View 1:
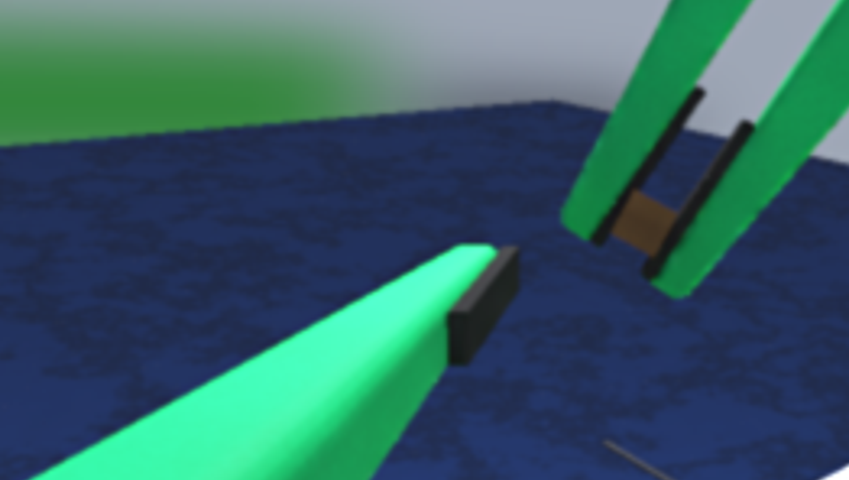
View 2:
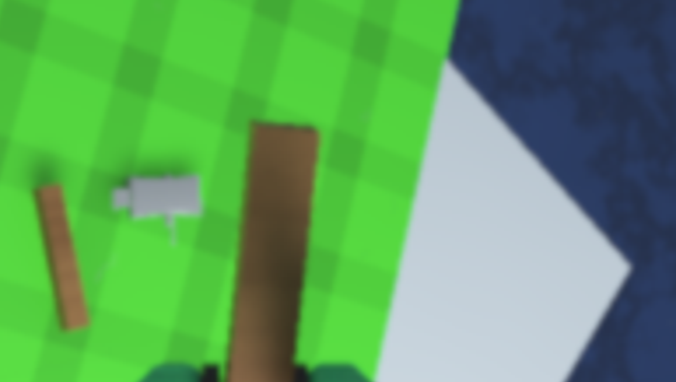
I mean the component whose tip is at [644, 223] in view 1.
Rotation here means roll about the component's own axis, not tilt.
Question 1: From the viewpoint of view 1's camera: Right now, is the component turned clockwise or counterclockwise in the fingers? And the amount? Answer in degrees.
5 degrees counterclockwise

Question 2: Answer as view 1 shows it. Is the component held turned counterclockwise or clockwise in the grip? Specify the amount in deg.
5 degrees counterclockwise
